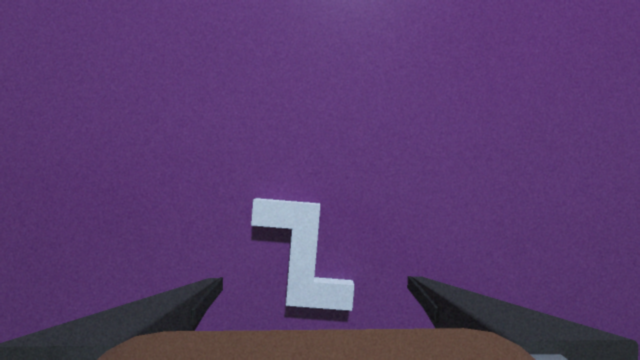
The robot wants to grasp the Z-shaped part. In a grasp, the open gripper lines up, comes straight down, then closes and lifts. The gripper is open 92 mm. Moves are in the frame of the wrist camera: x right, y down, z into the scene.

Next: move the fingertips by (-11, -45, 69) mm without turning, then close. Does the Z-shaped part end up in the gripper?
No

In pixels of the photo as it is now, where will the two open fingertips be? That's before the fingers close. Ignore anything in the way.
(238, 188) and (363, 188)

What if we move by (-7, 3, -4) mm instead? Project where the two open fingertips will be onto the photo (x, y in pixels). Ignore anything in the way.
(207, 292) and (396, 290)

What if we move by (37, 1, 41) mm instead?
(302, 262) and (446, 261)

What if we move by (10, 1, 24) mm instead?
(254, 271) and (412, 269)

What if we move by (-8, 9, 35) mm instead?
(229, 277) and (377, 276)

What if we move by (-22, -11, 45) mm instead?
(211, 241) and (352, 240)

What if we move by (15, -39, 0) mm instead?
(253, 204) and (437, 203)

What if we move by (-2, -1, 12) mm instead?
(226, 273) and (396, 272)

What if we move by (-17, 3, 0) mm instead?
(189, 289) and (373, 287)
